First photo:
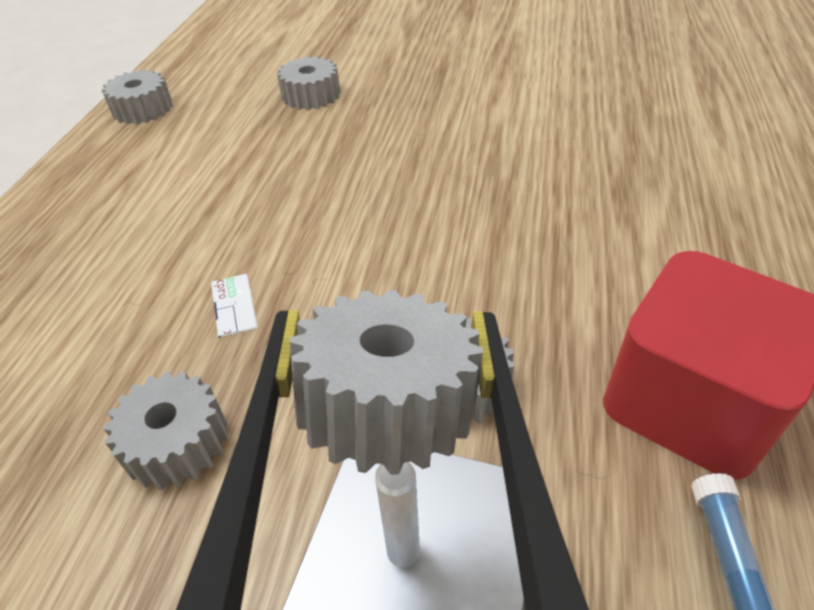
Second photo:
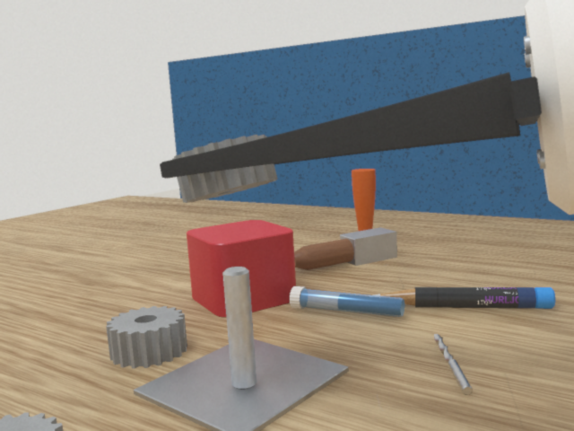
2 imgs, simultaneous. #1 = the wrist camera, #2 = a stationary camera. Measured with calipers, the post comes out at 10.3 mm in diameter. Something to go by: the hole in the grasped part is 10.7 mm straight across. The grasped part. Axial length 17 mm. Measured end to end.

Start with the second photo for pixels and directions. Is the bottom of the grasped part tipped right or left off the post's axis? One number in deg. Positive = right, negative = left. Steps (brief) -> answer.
Bottom at (230, 191)
10 mm back along its center line: (224, 165)
If it were straight, that would be at (228, 165)
The difference has a component of 4.5 px left
At about 2.62 px/mm, that's 4.5 / 2.62 = 1.7 mm
Its top leans asin(1.7 / 10) = 10° that way, so its bottom points right
Answer: 10
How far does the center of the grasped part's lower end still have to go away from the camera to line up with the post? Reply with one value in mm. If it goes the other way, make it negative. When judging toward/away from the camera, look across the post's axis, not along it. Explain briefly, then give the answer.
The second photo: bottom at (230, 191), post at (235, 269)
The first photo: bottom at (384, 405), post at (395, 474)
Let g be the gap along the axis, d the offset away from the second photo's camera, and s the offset to the right in the second photo
s ≈ 0.4 mm
In the second photo it looks 30.1 mm out along the axis: 0.96 g + 0.27 d = 30.1
In the first photo it looks -0.6 mm across the axis (right is positive): 0.92 d + 0.39 s = -0.6
Solving: g = 31.6 mm, d = -0.8 mm
Answer: 0.8
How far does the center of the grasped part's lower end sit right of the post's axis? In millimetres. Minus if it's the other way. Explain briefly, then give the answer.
Bottom at (230, 191), post at (235, 269)
Gap along the axis ≈ 31.4 mm
Pushed straight on, it lands at (236, 270)
Its miss has a component of 1.0 px right
Scale that way ≈ 2.54 px/mm
Offset = 1.0 / 2.54 = 0.4 mm
Answer: 0.4
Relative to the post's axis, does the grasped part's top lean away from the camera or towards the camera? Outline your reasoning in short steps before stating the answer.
If it were straight, the grasped part would be seen about 82° from end-on
It's seen about 93° from end-on
Its top leans 93 - 82 = 11° away from the camera, so its bottom points towards the camera
Answer: away
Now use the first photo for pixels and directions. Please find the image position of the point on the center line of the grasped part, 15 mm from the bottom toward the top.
(386, 348)
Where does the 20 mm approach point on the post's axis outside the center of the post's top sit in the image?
(390, 431)
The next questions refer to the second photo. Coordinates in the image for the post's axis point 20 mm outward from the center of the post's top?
(232, 220)
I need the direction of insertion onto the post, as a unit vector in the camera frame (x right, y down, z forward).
[0.06, 0.98, 0.19]
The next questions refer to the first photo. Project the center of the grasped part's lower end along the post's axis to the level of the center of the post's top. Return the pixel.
(392, 477)
